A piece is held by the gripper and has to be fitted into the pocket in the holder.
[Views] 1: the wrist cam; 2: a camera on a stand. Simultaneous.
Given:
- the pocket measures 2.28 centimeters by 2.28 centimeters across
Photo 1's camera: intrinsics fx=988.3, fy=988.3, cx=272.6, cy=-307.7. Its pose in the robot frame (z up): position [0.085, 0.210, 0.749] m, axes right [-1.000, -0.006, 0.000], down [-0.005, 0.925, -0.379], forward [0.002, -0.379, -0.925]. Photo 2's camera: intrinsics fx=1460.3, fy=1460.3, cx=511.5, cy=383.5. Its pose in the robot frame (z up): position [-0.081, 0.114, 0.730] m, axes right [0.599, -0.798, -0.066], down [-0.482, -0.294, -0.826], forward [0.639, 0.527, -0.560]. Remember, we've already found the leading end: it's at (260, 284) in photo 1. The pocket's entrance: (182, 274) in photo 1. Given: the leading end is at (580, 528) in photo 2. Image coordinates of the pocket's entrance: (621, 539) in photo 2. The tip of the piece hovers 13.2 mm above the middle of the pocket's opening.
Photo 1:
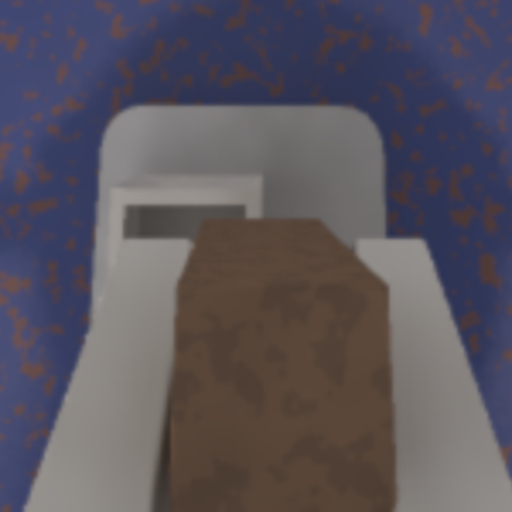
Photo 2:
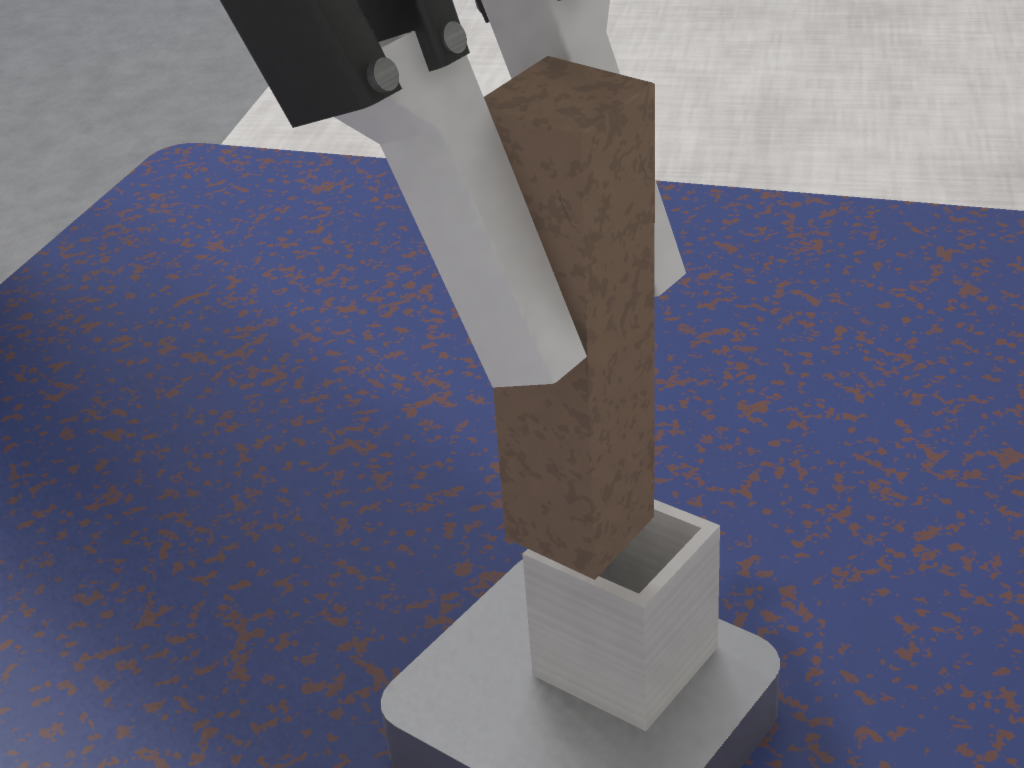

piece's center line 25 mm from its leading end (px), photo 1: (264, 306)
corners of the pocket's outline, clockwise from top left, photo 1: (124, 204), (246, 205), (244, 348), (116, 347)
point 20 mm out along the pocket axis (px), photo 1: (172, 294)
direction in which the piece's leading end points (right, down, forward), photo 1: [-0.03, 0.41, 0.91]
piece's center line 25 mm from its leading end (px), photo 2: (575, 423)
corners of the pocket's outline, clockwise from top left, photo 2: (541, 551), (606, 489), (701, 528), (639, 593)
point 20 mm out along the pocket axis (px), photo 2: (619, 459)
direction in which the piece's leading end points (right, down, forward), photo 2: [0.06, 0.80, 0.60]
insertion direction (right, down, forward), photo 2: [0.07, 0.83, 0.56]
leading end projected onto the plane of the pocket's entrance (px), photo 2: (582, 581)
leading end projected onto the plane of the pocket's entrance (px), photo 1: (261, 271)
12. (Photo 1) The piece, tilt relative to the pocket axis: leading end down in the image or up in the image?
down
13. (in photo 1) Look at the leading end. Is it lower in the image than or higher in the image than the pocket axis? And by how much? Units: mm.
0 mm
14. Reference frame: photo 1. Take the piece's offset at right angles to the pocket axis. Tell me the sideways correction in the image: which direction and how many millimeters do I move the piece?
Left, 14 mm
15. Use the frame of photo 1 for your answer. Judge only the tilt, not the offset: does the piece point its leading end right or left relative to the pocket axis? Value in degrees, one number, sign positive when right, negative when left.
-2.0
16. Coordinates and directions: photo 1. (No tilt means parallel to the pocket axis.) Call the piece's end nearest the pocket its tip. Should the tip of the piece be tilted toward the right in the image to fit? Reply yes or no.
yes
